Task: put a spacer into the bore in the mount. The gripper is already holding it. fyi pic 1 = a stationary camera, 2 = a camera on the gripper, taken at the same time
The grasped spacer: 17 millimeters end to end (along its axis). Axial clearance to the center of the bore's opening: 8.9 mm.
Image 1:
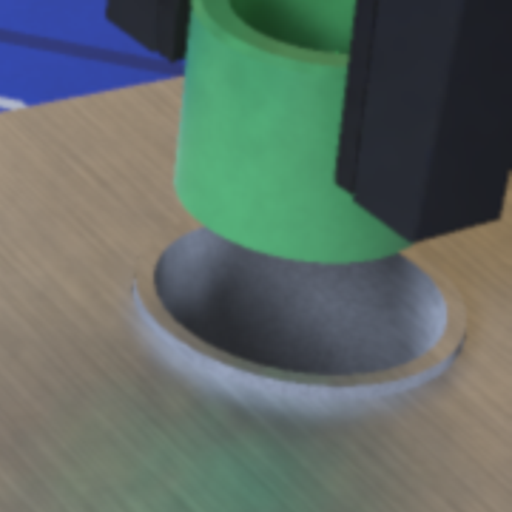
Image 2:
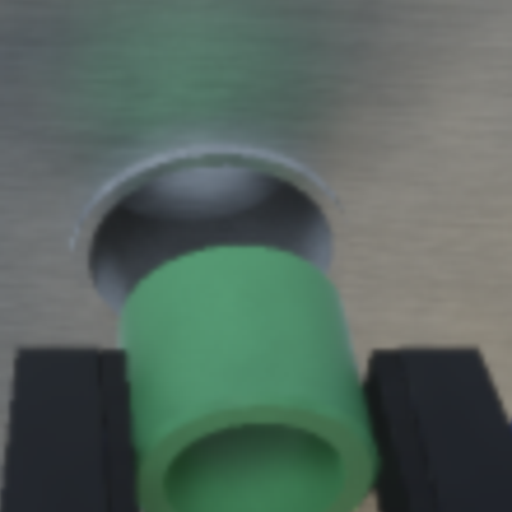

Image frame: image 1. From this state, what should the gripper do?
It's lined up and straight, so push it straight in.
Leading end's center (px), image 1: [302, 194]
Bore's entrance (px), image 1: [299, 293]
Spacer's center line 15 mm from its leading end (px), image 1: [321, 32]
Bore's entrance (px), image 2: [210, 257]
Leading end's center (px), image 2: [231, 326]
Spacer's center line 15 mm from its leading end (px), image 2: [250, 459]
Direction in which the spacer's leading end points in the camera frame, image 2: [0.00, -0.61, 0.79]
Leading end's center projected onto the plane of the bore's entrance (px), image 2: [220, 257]
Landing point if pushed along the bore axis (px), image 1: [291, 287]
